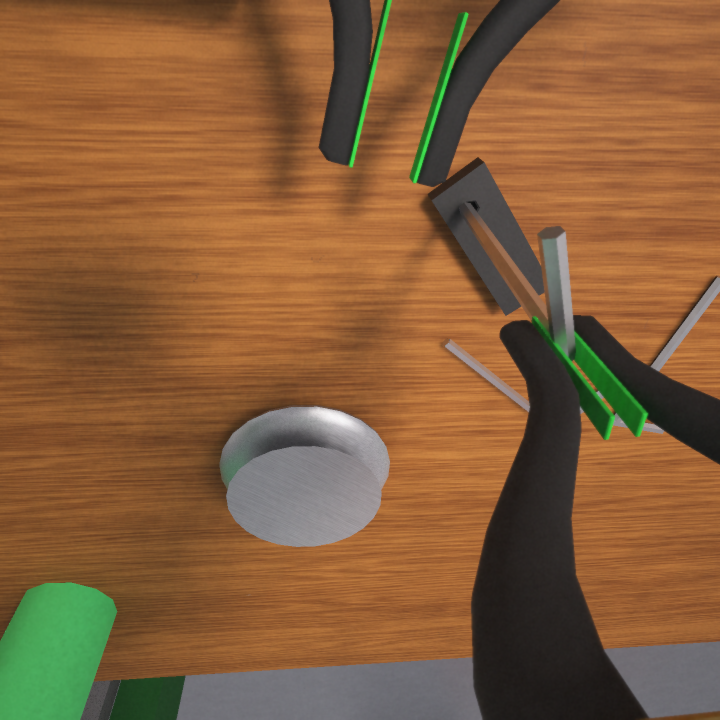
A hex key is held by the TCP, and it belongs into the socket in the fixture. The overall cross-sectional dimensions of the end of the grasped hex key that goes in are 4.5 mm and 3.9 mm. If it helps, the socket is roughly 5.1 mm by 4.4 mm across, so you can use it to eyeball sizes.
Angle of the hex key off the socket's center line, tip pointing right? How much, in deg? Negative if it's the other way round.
-1

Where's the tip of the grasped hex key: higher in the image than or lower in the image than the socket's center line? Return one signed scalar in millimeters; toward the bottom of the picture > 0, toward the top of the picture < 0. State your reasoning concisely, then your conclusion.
Tip at [465, 208], socket at [470, 209]
Gap along the axis ≈ 0.9 mm
Pushed straight in, it lands at [464, 207]
Its miss has a component of 1.9 px toward the top of the picture
Scale that way ≈ 3.06 px/mm
Offset = 1.9 / 3.06 = 0.6 mm
=> -0.6

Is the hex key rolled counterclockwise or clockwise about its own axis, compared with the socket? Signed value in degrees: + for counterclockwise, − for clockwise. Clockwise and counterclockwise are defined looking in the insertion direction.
-16

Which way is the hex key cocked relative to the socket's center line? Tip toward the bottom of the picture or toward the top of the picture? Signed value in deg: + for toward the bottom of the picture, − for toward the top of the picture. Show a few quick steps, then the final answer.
Tip at [465, 208]
50 mm back along its center line: [518, 283]
If it were straight, that would be at [517, 272]
The difference has a component of 12.4 px toward the bottom of the picture
At about 3.85 px/mm, that's 12.4 / 3.85 = 3.2 mm
Its rear end leans asin(3.2 / 50) = 4° that way, so its tip points toward the top of the picture
=> -4
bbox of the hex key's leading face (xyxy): [458, 202, 471, 214]
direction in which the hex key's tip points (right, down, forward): [-0.09, -0.62, 0.78]
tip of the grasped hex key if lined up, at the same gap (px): [471, 209]
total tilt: 4°
